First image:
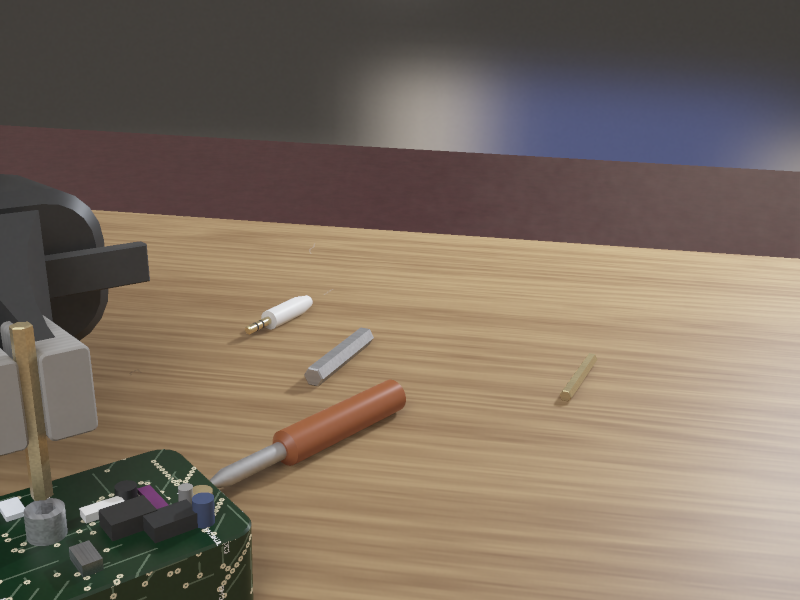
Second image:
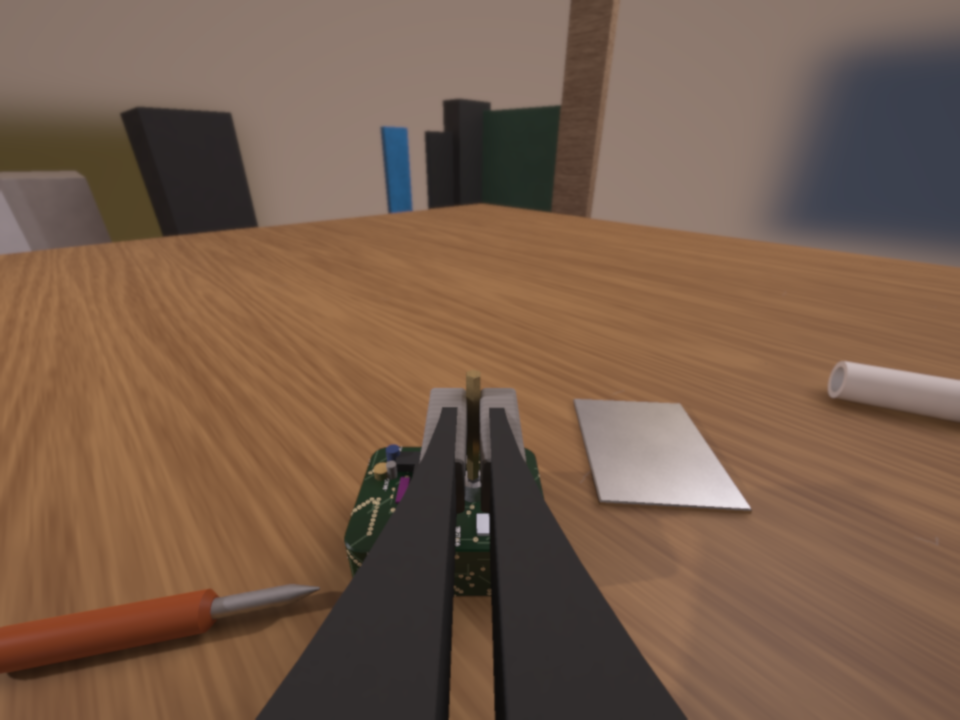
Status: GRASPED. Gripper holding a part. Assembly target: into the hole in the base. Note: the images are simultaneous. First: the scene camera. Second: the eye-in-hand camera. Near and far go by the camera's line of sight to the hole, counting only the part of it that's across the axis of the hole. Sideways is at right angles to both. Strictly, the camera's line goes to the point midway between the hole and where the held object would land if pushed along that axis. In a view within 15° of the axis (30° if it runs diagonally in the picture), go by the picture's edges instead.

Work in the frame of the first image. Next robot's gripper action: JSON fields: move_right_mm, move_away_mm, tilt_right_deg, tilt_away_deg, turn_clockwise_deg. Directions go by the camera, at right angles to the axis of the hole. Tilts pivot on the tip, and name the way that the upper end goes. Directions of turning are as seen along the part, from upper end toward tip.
{"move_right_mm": 0.1, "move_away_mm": -1.2, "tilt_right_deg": 0, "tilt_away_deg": -2, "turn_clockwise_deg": 0}
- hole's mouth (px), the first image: [44, 508]
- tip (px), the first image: [42, 496]
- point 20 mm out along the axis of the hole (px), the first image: [34, 423]
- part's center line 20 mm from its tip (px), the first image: [31, 409]
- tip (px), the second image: [473, 475]
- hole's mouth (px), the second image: [473, 478]
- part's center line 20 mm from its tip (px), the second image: [473, 426]
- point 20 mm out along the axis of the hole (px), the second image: [473, 429]
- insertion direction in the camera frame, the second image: [-0.01, 0.88, 0.47]
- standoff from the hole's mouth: 2.3 mm
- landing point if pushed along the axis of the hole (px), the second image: [472, 481]
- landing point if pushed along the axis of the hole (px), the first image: [43, 505]

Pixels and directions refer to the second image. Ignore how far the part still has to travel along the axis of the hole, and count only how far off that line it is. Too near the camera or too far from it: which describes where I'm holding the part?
Too near the camera.

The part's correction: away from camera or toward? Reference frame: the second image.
Away from the camera.
